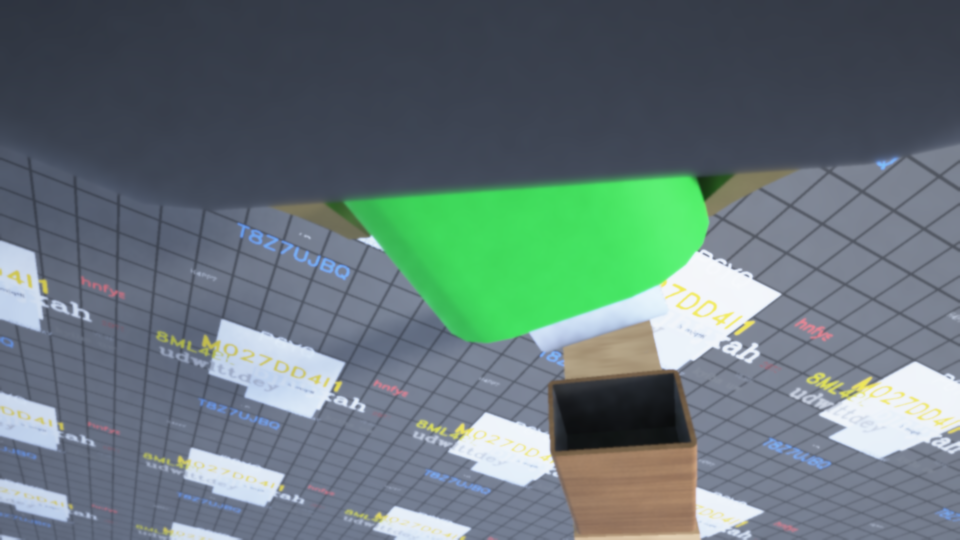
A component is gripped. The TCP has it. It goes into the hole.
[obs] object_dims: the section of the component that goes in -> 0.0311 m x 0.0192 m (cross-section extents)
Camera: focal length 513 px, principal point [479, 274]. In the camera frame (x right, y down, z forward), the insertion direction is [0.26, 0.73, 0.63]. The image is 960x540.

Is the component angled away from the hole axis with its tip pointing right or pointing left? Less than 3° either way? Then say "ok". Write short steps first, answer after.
Tip at [599, 307]
30 mm back along its center line: [550, 218]
If it were straight, that would be at [583, 210]
The difference has a component of 33.6 px left
At about 4.72 px/mm, that's 33.6 / 4.72 = 7.1 mm
Its back end leans asin(7.1 / 30) = 14° that way, so its tip points right
So: Right

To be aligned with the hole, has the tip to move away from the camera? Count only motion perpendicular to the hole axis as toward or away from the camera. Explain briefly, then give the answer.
Tip at [599, 307], hole at [616, 411]
Gap along the axis ≈ 22.6 mm
Pushed straight in, it lands at [608, 363]
Its miss has a component of 48.0 px away from the camera
Scale that way ≈ 3.14 px/mm
Offset = 48.0 / 3.14 = 15.3 mm
So: No

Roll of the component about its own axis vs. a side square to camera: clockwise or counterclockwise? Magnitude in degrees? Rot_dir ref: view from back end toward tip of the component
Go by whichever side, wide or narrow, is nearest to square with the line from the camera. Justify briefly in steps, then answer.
Across its tip, its midline runs from [545, 325] to [657, 287]
Square to the camera, that would run from [546, 333] to [653, 279]
So it's rolled about 12° clockwise
So: Clockwise, 12°

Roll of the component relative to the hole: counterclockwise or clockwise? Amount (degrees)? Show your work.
Across its tip, its midline runs from [545, 325] to [657, 287]
Matched to the hole, that would run from [544, 323] to [658, 289]
So it's rolled about 2° counterclockwise
So: Counterclockwise, 2°
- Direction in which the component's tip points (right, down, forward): [0.48, 0.68, 0.55]
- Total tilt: 14°
